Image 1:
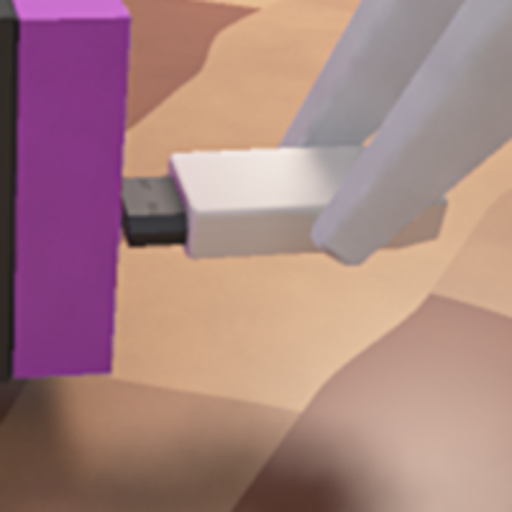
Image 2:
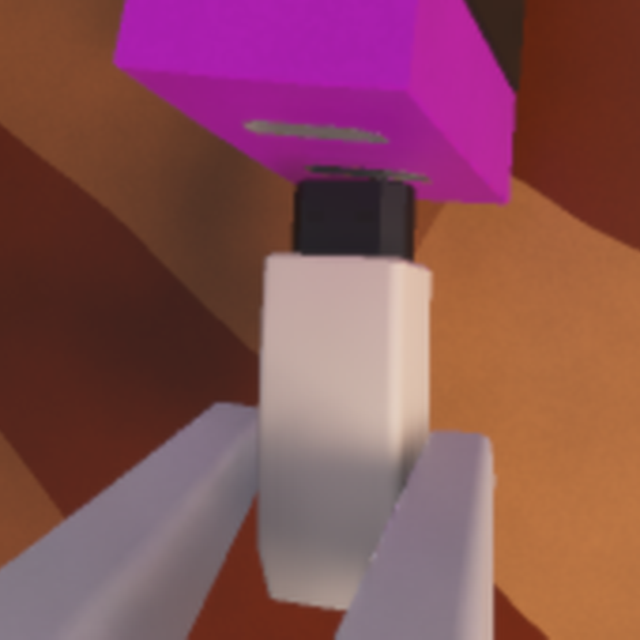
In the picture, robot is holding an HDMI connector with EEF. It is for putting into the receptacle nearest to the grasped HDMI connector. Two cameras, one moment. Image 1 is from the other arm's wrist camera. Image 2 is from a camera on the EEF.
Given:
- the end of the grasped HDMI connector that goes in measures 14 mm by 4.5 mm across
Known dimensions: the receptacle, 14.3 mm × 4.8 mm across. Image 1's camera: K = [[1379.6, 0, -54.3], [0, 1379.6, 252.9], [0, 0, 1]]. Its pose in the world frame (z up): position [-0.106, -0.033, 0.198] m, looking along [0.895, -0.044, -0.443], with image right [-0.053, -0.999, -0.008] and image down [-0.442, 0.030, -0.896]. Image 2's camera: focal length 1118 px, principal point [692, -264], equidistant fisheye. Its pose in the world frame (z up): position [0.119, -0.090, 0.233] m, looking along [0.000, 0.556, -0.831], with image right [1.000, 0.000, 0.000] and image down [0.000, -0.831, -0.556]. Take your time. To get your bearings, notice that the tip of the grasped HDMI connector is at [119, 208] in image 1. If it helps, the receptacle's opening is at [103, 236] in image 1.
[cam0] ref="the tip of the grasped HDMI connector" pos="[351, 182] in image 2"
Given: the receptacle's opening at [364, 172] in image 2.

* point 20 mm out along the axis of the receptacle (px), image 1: [234, 232]
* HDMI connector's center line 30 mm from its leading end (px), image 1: [313, 199]
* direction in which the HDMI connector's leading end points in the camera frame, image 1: [-1.00, 0.05, -0.08]
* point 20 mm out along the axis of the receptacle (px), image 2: [351, 342]
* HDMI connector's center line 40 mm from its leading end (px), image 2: [343, 537]
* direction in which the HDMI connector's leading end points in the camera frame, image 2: [-0.04, -0.83, 0.56]
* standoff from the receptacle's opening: 2 mm
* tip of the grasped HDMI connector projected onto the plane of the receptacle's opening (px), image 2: [353, 164]
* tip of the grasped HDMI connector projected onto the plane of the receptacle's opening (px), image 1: [105, 209]
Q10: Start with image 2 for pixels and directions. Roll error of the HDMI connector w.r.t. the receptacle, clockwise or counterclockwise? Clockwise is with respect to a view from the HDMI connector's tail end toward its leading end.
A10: counterclockwise
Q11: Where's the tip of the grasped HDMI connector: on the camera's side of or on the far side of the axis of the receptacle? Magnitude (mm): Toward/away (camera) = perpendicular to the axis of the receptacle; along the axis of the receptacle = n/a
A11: camera's side, 4 mm
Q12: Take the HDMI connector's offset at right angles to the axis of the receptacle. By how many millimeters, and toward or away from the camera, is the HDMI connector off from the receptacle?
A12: 4 mm toward the camera.
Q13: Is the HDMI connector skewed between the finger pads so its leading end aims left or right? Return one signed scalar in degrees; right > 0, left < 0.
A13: -2.5
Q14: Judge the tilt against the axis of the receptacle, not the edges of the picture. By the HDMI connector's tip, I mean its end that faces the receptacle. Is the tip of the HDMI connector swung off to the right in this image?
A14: No.
